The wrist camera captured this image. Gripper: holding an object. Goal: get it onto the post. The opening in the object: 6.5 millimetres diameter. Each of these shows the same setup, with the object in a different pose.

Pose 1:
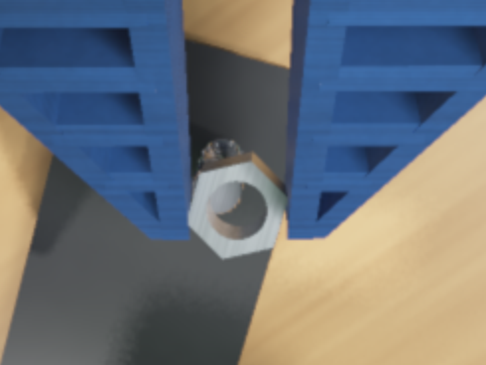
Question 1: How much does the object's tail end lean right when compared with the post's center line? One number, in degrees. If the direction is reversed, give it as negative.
-1.3
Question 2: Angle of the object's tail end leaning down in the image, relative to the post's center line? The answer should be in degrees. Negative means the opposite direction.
2.4
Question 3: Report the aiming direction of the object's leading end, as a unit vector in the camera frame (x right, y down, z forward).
[0.05, -0.22, 0.97]

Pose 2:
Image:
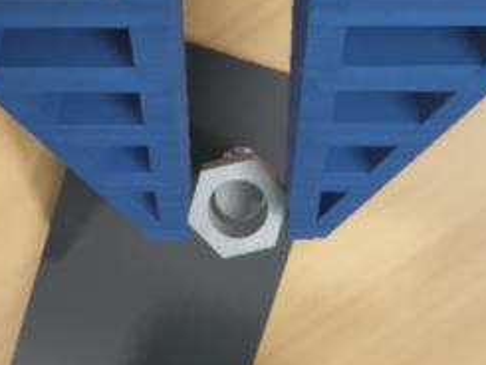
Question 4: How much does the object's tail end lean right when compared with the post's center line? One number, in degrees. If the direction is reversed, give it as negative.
-0.6
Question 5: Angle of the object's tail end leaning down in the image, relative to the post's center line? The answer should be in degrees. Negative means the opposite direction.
2.1
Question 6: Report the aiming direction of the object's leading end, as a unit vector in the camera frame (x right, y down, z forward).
[0.02, -0.18, 0.98]

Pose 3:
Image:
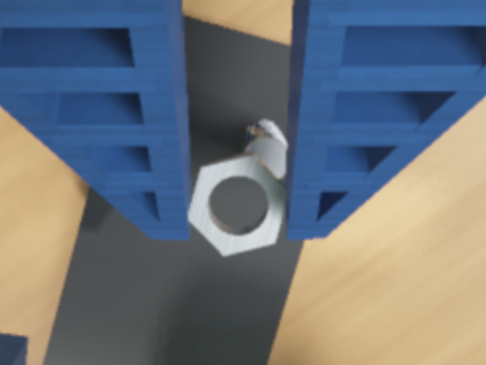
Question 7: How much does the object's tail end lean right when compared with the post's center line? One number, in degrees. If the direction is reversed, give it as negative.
0.0
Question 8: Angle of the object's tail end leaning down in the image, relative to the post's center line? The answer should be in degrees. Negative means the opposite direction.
-2.9
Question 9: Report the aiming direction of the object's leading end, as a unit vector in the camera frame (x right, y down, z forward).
[0.01, -0.10, 1.00]

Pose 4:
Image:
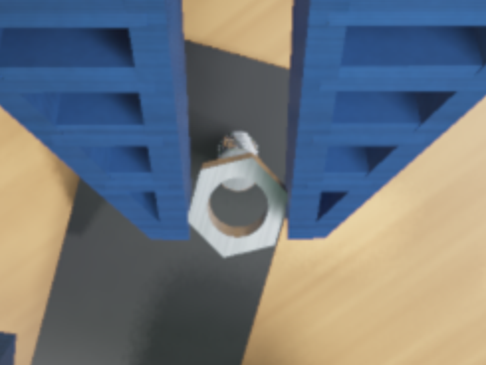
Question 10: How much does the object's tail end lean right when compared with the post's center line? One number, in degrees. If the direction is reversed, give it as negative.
0.0
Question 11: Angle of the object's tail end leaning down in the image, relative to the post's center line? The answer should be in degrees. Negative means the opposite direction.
0.0
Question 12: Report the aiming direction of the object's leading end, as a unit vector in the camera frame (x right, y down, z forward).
[0.01, -0.15, 0.99]

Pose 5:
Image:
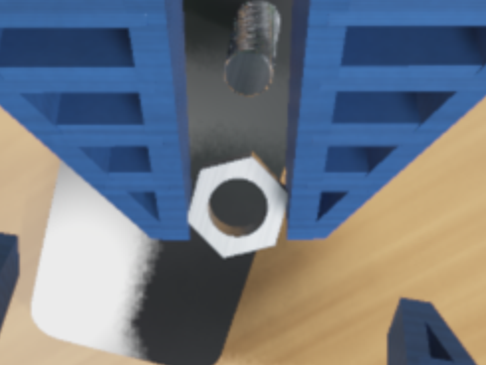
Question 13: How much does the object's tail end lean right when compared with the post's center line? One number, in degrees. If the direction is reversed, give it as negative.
1.4
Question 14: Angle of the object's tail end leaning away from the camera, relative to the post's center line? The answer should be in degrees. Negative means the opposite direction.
-19.8
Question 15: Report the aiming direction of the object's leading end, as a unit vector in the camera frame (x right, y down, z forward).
[0.01, -0.15, 0.99]

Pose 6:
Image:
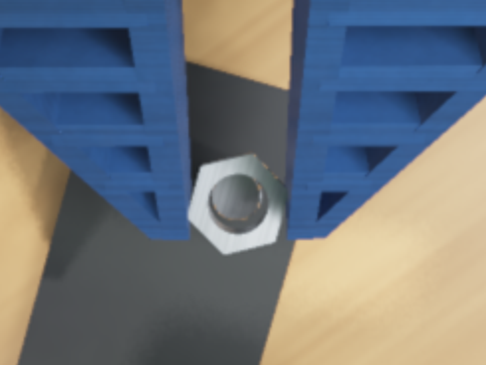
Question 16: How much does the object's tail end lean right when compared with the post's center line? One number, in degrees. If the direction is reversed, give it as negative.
0.0
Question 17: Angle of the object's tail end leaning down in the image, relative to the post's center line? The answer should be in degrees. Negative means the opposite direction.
0.1
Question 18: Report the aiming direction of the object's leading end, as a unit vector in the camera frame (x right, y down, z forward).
[0.01, -0.06, 1.00]

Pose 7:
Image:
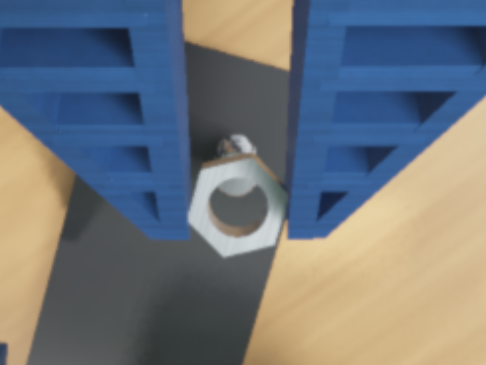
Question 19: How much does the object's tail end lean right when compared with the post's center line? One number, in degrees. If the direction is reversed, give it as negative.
0.0
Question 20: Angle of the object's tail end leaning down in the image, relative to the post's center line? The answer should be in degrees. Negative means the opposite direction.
0.2
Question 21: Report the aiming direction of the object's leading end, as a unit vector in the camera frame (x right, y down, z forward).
[0.01, -0.15, 0.99]
